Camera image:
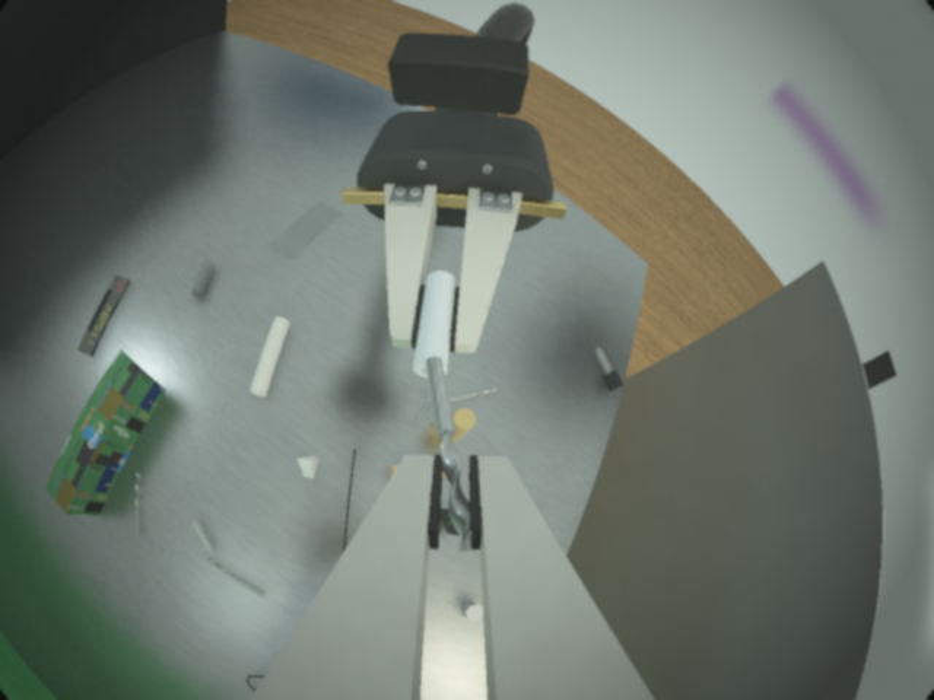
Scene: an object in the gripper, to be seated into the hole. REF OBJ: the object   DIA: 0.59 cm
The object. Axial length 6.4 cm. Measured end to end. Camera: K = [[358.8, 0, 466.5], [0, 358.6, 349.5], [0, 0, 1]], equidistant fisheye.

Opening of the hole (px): (429, 371)
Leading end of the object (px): (433, 360)
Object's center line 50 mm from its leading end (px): (458, 503)
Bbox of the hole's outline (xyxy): [421, 367, 438, 375]
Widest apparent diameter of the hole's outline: 16 px
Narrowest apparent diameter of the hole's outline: 7 px
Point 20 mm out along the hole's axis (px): (424, 422)
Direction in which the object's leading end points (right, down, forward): [-0.18, -0.74, 0.65]
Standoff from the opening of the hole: 1.4 mm
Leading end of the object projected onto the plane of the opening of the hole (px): (434, 357)

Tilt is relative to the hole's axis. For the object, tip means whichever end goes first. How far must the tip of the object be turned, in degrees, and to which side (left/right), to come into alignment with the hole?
12.0 degrees, right

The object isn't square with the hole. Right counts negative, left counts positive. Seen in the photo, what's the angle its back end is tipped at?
-12.0°

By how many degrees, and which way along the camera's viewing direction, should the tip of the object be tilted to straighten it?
13.6° toward the camera

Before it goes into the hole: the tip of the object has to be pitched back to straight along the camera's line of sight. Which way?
Toward the lens

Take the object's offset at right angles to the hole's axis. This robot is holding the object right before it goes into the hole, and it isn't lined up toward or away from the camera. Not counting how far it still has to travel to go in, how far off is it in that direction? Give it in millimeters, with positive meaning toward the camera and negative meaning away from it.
+11.9 mm

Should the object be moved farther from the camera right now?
Yes
